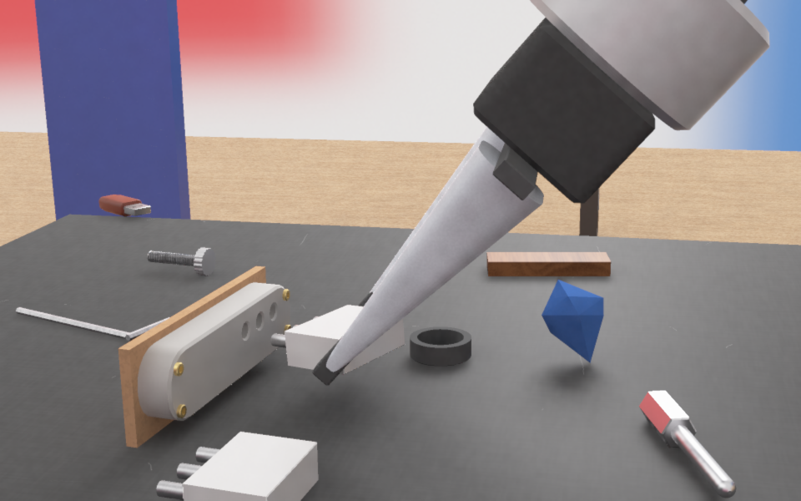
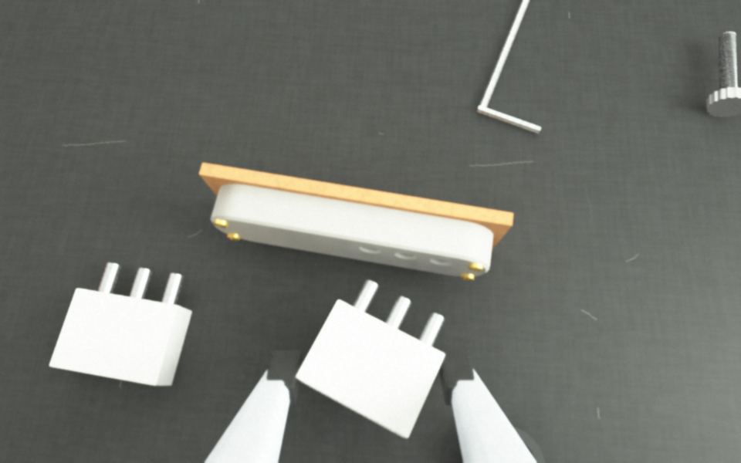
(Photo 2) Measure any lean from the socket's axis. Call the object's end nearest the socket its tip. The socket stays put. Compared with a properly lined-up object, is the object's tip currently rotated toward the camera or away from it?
The tip is rotated 5° away from the camera.

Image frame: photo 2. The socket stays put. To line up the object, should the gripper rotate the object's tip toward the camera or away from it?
Rotate the tip 5° toward the camera.

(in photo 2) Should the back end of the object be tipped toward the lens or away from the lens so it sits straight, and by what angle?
Away from the lens, 5°

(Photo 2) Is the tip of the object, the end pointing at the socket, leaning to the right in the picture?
Yes

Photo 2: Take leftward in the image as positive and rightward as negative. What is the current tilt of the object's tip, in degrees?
-17°

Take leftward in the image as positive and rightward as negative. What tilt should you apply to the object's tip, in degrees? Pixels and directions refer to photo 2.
17°

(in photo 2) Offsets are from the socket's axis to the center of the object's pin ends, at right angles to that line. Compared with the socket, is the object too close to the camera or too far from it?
Too far

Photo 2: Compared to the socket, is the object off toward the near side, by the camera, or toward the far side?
Toward the far side, 3.4 mm.

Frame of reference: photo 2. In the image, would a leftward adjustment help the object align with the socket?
Yes

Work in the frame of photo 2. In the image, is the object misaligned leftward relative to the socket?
No

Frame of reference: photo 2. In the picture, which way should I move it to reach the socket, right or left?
left
